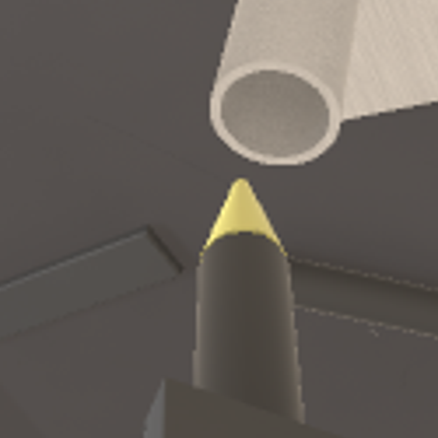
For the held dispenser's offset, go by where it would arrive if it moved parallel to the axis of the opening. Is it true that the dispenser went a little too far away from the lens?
Yes
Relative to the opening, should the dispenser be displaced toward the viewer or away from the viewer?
Toward the viewer
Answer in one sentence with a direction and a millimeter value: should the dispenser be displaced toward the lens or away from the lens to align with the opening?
It should be displaced 4.4 mm toward the lens.
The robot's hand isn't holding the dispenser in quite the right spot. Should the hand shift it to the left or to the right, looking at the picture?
It should shift it to the right.
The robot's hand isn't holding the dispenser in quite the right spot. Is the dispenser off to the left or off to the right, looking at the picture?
It's off to the left.
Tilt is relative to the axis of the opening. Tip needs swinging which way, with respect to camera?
Toward the camera.
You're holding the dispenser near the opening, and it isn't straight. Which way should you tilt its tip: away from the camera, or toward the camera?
toward
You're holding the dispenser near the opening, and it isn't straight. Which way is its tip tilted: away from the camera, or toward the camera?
away
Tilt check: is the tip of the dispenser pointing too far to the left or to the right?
left
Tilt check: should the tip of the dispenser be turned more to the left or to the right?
right
